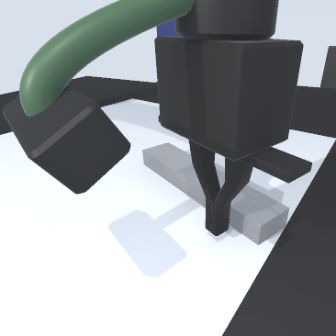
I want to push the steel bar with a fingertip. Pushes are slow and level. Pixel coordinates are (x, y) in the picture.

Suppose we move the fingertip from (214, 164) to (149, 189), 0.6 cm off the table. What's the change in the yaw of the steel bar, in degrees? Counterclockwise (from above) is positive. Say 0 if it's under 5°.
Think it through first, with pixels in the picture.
In the picture, it goes mostly left.
The center of mass is at (202, 182).
The push's line passes above the center of mass.
Pushing left, above the center of mass, turns it counterclockwise.
Answer: 40
